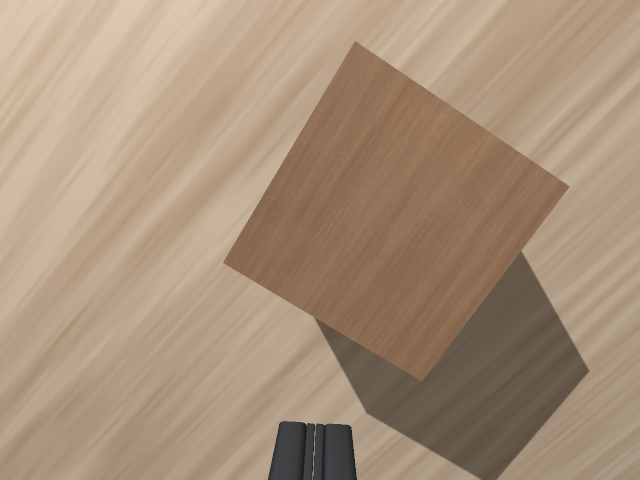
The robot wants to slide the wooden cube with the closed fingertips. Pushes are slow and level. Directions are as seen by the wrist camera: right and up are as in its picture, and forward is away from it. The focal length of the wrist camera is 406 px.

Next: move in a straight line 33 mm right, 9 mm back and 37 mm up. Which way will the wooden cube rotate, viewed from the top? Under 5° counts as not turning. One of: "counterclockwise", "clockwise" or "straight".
counterclockwise

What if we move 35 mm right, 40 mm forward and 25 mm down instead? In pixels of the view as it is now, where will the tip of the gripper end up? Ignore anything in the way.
(408, 446)

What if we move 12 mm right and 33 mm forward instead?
(349, 389)

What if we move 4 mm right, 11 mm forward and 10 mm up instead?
(327, 382)

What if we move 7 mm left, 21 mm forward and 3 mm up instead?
(294, 394)

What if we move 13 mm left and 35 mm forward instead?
(280, 387)

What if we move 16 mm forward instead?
(317, 408)
